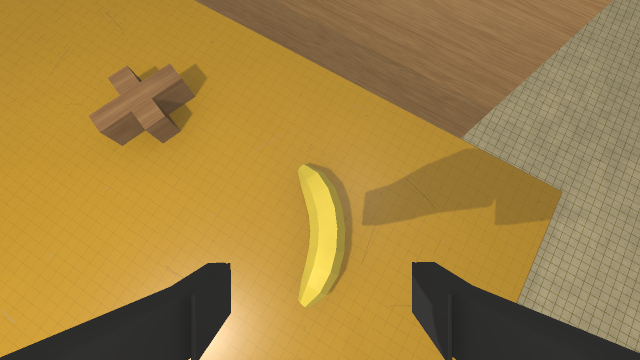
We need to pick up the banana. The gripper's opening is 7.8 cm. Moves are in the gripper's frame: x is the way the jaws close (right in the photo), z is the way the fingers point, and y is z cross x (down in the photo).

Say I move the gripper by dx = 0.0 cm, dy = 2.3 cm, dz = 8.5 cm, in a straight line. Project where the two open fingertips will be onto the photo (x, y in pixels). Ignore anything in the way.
(265, 278) and (376, 278)

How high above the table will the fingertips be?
5.9 cm

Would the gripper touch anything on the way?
No

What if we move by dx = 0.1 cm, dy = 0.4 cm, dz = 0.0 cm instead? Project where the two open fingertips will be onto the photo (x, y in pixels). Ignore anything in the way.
(233, 296) and (413, 296)

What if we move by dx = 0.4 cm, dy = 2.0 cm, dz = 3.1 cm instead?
(255, 305) and (402, 305)

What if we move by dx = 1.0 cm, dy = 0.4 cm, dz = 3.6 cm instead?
(268, 273) and (411, 272)

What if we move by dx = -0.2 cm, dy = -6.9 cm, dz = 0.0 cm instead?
(226, 127) and (407, 126)
